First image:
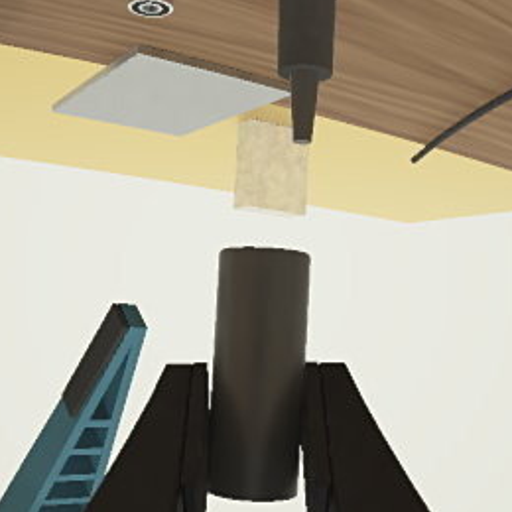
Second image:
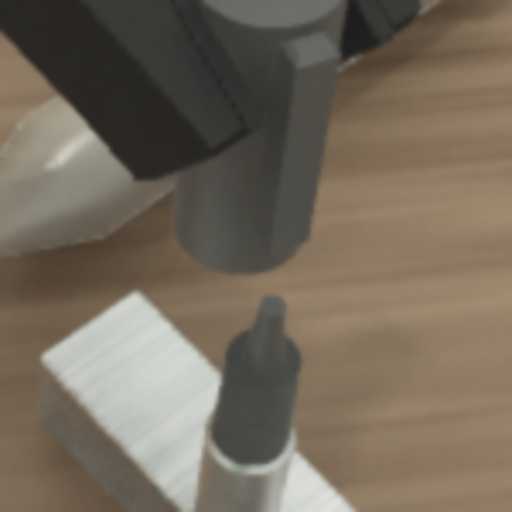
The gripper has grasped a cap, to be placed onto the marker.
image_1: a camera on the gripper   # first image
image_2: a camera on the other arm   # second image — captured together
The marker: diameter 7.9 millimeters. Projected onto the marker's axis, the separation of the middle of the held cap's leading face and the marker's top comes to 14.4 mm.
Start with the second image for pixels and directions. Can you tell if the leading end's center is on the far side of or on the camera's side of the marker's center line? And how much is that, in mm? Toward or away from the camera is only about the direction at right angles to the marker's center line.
2.0 mm to the camera's side

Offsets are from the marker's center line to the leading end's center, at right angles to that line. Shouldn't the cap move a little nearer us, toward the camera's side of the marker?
No
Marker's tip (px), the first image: (302,142)
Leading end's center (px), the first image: (265,252)
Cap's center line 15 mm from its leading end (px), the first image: (258,377)
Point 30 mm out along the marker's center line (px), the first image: (290,382)
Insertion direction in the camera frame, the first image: [0.06, -1.00, 0.07]
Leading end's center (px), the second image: (239,221)
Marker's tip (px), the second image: (273,305)
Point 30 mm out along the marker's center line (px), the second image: (312,86)
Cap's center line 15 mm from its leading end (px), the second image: (253,101)
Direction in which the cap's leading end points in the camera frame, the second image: [-0.01, 0.55, 0.83]
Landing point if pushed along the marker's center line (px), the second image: (226,317)
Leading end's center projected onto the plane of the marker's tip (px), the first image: (271,136)

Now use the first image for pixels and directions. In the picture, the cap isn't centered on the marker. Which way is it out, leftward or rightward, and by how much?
Leftward, 3.9 mm
